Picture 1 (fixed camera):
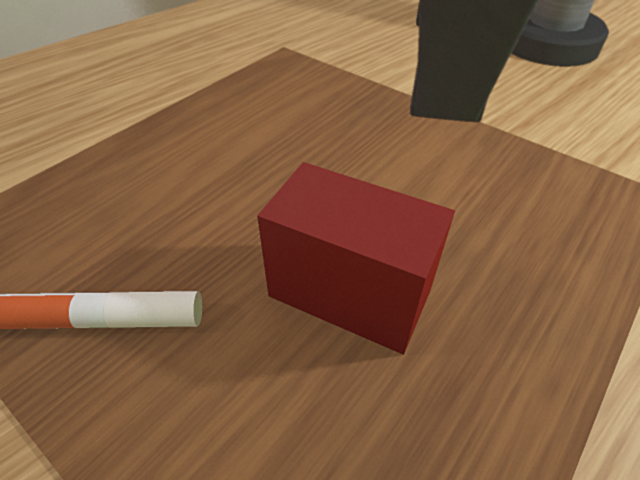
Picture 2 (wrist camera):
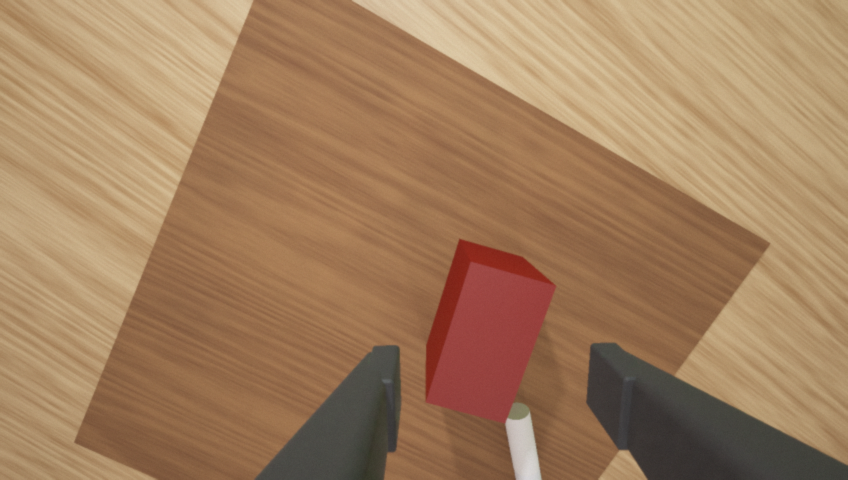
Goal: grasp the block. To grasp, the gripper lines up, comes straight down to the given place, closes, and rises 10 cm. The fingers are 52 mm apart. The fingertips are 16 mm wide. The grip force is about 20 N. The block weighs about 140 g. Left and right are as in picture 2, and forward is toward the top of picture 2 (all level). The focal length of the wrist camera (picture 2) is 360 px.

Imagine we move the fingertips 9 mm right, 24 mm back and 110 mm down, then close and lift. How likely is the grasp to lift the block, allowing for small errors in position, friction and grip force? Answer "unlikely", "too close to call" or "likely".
likely

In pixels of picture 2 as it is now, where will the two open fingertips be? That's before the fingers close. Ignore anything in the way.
(429, 309) and (517, 308)

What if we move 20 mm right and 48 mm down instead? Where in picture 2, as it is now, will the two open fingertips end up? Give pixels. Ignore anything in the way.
(458, 311) and (585, 309)

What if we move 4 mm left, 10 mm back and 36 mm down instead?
(397, 346) and (532, 344)
